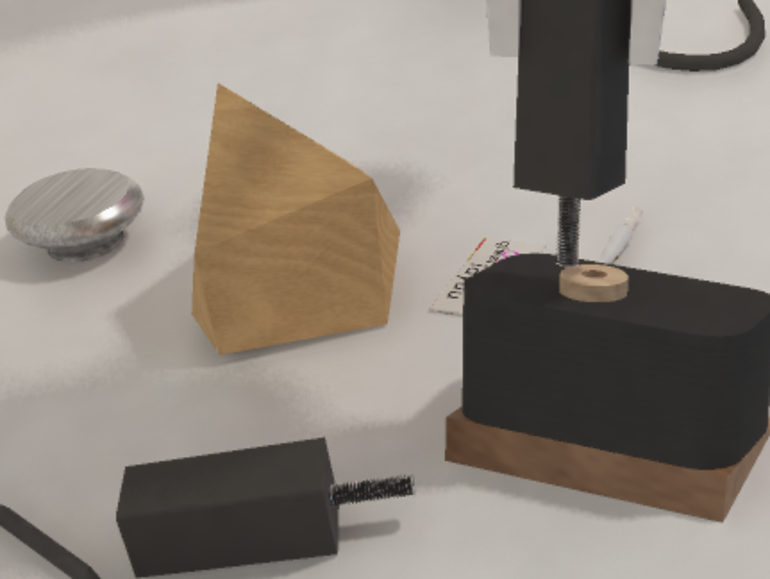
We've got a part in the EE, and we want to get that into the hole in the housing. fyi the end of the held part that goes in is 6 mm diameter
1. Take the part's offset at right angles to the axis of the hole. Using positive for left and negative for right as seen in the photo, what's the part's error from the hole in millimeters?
+7.3 mm
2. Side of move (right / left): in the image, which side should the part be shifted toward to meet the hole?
Right
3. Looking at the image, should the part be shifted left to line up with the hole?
No
